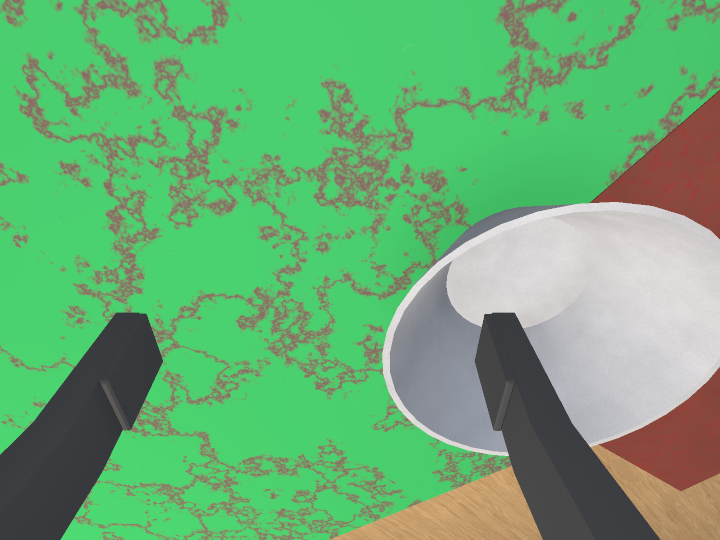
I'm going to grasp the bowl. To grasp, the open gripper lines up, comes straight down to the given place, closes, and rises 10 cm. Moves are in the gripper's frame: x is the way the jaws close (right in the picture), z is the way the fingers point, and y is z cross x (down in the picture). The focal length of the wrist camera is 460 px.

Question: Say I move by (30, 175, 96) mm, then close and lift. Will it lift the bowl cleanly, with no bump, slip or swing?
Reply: No.

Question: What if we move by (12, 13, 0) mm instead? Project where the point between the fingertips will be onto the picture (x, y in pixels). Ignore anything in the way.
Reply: (367, 374)

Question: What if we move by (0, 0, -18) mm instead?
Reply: (310, 398)

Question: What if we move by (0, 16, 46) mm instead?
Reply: (330, 274)

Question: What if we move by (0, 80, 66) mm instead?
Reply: (337, 363)
